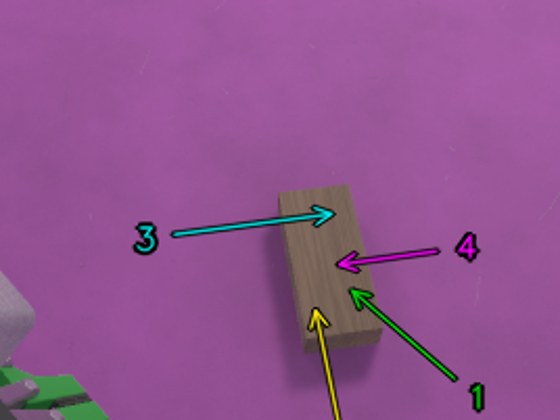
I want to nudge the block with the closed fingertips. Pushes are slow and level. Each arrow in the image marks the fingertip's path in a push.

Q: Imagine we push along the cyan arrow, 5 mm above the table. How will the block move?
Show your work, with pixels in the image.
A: The push goes from (173, 234) to (331, 214).
In the image, it goes mostly right.
The center of mass is at (327, 266).
The push's line passes above the center of mass.
Pushing right, above the center of mass, turns it clockwise.
Answer: It slides, and turns clockwise by about 40° (seen from above).
